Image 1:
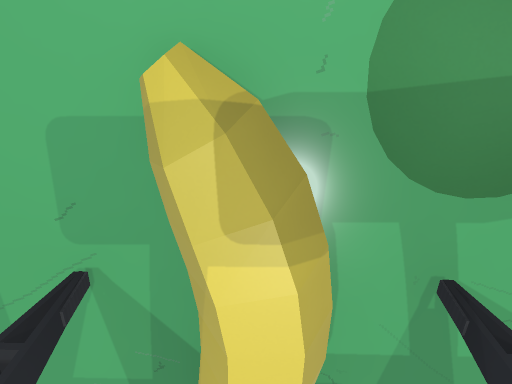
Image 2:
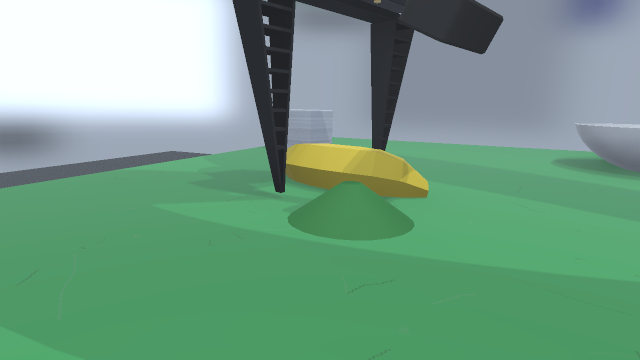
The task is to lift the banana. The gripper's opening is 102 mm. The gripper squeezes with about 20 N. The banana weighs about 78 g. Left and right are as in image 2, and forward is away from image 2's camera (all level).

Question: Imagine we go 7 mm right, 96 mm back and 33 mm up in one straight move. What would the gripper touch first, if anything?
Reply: The banana
